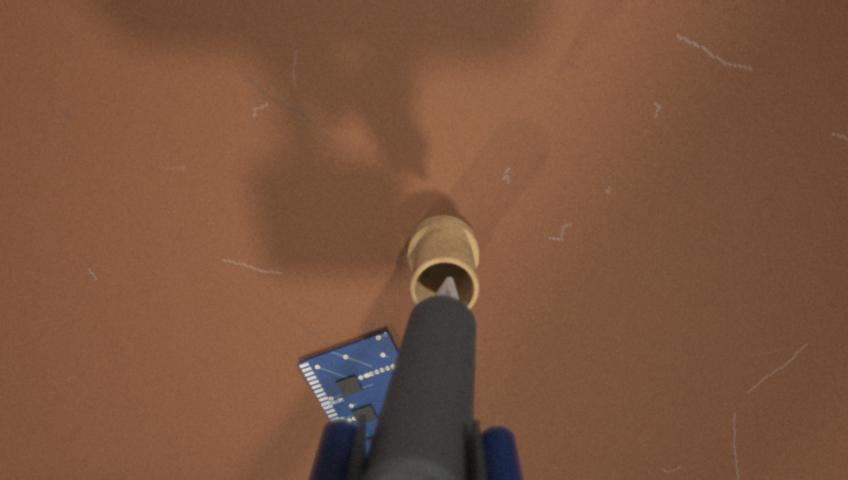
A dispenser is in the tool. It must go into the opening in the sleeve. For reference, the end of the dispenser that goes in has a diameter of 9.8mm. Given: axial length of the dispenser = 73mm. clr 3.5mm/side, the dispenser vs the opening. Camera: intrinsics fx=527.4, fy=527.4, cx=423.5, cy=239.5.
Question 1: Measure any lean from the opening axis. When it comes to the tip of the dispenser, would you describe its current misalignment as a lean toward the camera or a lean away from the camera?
Away

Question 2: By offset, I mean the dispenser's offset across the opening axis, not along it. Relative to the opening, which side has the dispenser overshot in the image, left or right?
Right

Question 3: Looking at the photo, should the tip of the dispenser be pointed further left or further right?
It should be pointed further left.

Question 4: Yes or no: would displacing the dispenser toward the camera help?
No

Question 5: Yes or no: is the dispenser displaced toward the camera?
Yes

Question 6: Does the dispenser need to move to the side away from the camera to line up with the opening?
Yes
